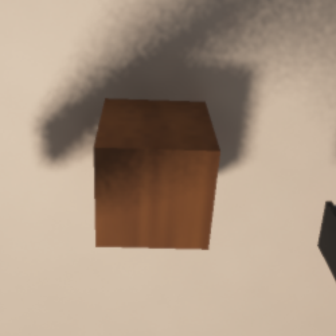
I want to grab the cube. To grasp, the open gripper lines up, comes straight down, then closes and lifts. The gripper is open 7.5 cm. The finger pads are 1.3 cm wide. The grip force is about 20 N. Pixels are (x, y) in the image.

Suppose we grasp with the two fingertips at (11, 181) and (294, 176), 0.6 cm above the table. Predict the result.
It's held firmly, and lifts cleanly.
